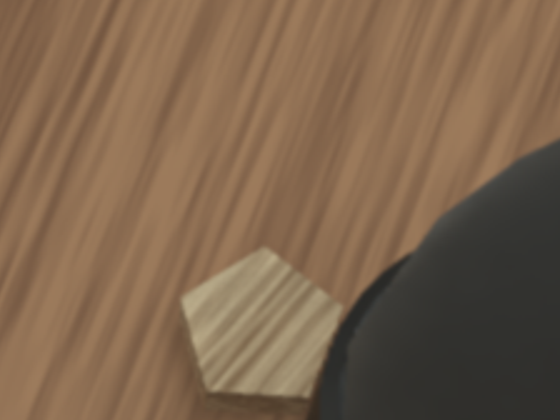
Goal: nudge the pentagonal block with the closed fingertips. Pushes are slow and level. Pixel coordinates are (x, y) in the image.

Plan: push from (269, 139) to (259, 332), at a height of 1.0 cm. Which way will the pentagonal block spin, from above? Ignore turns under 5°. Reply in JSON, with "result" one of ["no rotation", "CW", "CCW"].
{"result": "no rotation"}
